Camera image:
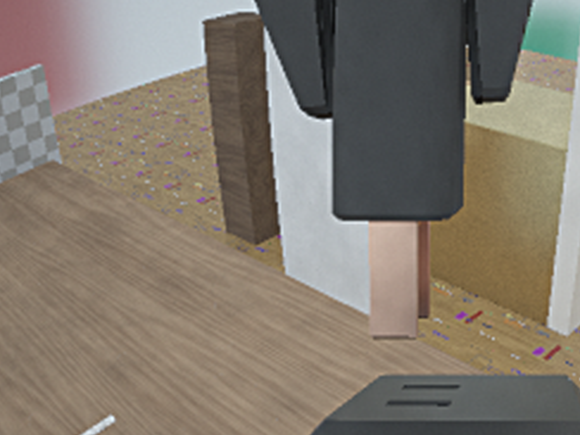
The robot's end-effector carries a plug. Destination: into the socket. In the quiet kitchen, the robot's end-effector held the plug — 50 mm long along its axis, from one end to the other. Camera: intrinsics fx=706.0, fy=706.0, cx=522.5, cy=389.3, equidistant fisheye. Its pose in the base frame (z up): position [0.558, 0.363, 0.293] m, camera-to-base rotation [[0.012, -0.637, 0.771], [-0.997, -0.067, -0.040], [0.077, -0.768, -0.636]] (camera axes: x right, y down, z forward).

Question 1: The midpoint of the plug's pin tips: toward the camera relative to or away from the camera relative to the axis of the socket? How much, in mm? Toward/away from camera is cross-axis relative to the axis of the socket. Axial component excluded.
2.8 mm away
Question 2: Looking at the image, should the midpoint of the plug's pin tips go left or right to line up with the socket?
Right
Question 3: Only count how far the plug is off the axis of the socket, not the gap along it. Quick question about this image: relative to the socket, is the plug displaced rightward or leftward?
It's displaced leftward.
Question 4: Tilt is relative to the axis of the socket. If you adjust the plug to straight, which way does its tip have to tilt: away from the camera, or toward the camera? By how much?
Toward the camera, 8 degrees
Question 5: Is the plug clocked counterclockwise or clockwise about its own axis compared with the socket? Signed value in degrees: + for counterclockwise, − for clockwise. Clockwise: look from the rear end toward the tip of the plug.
1
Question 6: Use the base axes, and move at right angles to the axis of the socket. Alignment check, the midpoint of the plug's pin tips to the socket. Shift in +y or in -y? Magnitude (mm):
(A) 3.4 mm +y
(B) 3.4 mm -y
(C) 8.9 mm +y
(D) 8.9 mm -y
B
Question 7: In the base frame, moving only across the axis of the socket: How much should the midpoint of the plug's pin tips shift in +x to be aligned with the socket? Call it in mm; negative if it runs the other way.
-2.0
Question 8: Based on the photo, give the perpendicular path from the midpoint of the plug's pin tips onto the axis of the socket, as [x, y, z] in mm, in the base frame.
[-2.0, -3.4, 1.4]
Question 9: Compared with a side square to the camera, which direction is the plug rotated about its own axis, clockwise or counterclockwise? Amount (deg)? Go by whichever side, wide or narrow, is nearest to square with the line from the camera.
9° clockwise
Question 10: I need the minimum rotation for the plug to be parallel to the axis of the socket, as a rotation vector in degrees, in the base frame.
[-2, 8, 0]
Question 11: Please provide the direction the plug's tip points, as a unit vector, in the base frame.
[-0.37, -0.04, -0.93]
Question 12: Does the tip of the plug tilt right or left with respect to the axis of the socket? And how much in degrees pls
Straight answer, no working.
1° left
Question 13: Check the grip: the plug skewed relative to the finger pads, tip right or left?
Left
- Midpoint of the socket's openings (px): (425, 394)
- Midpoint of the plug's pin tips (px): (401, 327)
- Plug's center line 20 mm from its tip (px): (401, 184)
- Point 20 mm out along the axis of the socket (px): (423, 250)
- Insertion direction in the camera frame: [0.00, 0.99, 0.17]
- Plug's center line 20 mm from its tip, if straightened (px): (400, 185)
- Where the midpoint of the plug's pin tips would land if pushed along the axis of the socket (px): (403, 391)
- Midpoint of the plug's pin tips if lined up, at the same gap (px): (423, 328)
